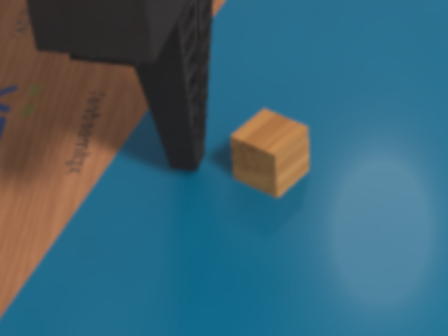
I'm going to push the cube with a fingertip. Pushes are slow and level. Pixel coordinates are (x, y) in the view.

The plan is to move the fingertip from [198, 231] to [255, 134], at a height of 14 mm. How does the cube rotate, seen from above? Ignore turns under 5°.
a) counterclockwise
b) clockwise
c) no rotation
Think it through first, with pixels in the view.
In the view, it goes mostly up.
The center of mass is at [270, 152]. Projected to the push's height, it's at [270, 146].
The push's line passes left of the center of mass.
Pushing up, left of the center of mass, turns it clockwise.
Answer: b
